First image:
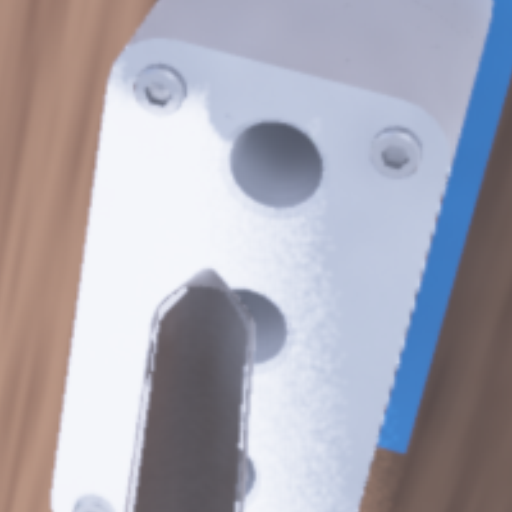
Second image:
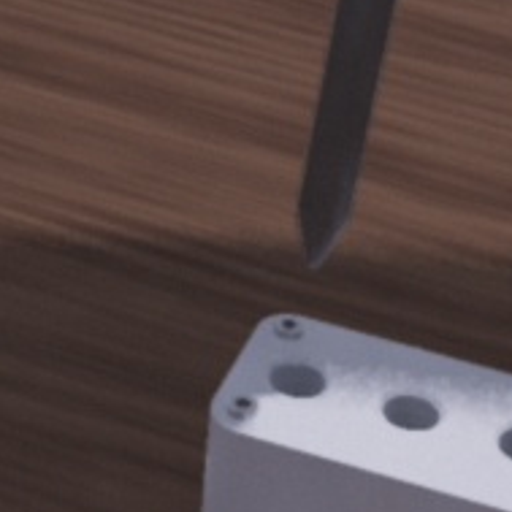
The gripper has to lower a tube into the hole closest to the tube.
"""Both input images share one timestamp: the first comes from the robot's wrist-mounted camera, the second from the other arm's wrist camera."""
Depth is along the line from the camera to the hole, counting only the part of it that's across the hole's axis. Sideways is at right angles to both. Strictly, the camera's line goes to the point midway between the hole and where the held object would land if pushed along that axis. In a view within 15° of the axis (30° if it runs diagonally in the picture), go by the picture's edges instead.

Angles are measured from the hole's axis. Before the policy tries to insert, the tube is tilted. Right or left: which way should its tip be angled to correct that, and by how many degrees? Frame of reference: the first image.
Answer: Right, 11 degrees

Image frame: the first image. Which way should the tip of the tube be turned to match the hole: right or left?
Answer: Right

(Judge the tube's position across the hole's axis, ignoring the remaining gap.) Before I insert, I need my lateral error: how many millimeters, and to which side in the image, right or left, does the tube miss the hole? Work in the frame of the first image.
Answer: 1 mm, left

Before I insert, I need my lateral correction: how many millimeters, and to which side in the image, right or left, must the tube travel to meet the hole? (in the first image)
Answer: 1 mm, right

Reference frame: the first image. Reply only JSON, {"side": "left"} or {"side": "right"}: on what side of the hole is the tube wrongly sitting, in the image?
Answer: {"side": "left"}
